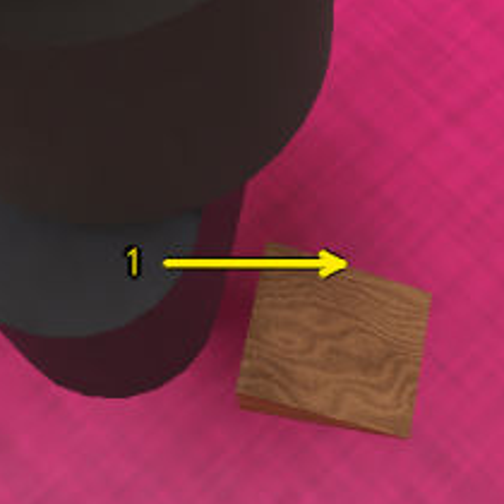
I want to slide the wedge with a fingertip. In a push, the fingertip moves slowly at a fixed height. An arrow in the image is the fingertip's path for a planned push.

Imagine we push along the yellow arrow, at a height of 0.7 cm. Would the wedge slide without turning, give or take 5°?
No
